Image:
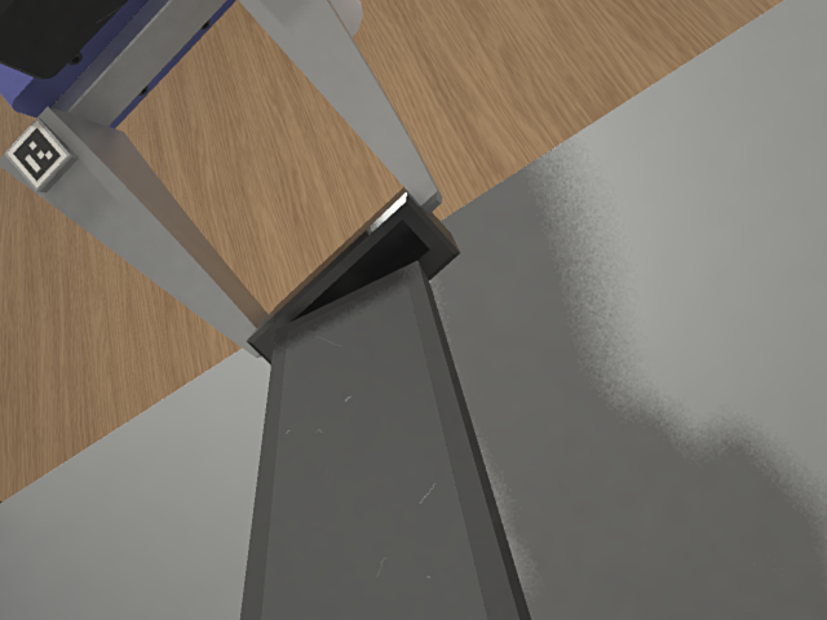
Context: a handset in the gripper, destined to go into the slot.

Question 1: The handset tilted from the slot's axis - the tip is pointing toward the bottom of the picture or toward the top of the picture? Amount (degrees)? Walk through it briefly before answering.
Tip at [352, 305]
50 mm back along its center line: [361, 420]
If it were straight, that would be at [331, 363]
The difference has a component of 61.5 px toward the bottom of the picture
At about 4.28 px/mm, that's 61.5 / 4.28 = 14.4 mm
Its rear end leans asin(14.4 / 50) = 17° that way, so its tip points toward the top of the picture
Answer: Up, 17°

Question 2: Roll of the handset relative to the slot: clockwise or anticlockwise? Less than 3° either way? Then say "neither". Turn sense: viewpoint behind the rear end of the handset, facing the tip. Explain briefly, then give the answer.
Across its tip, its midline runs from [285, 338] to [421, 272]
Matched to the slot, that would run from [298, 351] to [409, 256]
So it's rolled about 16° clockwise
Answer: Clockwise

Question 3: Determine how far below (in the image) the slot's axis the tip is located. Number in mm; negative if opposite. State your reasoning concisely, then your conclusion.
Tip at [352, 305], slot at [355, 290]
Gap along the axis ≈ 6.4 mm
Pushed straight in, it lands at [354, 300]
Its miss has a component of 10.0 px toward the bottom of the picture
Scale that way ≈ 3.23 px/mm
Offset = 10.0 / 3.23 = 3.1 mm
Answer: +3.1

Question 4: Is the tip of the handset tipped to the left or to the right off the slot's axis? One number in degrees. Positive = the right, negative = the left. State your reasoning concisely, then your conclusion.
Tip at [352, 305]
50 mm back along its center line: [361, 420]
If it were straight, that would be at [331, 363]
The difference has a component of 26.7 px to the right
At about 4.59 px/mm, that's 26.7 / 4.59 = 5.8 mm
Its rear end leans asin(5.8 / 50) = 7° that way, so its tip points to the left
Answer: -7
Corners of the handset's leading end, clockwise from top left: [278, 329], [416, 262], [426, 281], [292, 346]
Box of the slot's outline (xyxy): [282, 219, 430, 357]
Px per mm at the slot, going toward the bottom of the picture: 3.2
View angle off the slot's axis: 14°
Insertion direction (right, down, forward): [-0.02, -0.26, 0.97]
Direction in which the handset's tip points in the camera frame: [-0.13, -0.52, 0.84]
